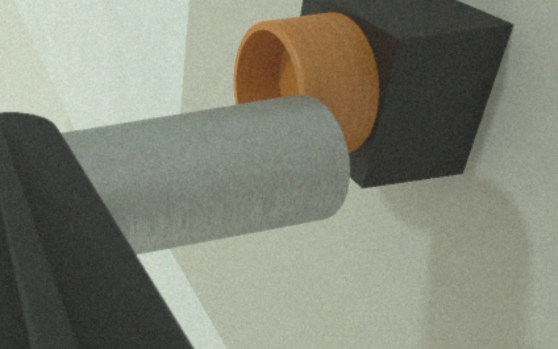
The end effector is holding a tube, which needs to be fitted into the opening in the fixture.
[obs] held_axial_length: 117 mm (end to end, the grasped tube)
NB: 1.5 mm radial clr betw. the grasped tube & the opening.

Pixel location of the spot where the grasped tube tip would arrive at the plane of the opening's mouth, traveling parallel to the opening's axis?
(311,156)
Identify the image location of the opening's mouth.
(264,93)
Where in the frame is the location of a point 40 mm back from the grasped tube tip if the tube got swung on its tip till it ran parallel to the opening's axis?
(117,184)
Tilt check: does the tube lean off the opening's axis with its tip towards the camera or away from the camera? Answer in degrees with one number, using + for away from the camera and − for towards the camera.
+4
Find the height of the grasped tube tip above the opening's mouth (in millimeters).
1.0 mm
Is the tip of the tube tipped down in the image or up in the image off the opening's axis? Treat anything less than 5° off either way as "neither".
neither
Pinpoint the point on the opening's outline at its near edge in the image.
(298,85)
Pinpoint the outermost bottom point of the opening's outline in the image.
(273,155)
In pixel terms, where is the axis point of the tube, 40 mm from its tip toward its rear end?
(122,189)
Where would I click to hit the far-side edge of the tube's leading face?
(272,159)
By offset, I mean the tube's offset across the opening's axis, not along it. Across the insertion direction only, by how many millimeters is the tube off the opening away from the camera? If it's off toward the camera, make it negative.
-15.9 mm
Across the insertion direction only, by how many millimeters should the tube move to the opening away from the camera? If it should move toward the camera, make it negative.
+15.9 mm
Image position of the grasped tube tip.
(307,157)
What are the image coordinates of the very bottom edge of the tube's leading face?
(317,219)
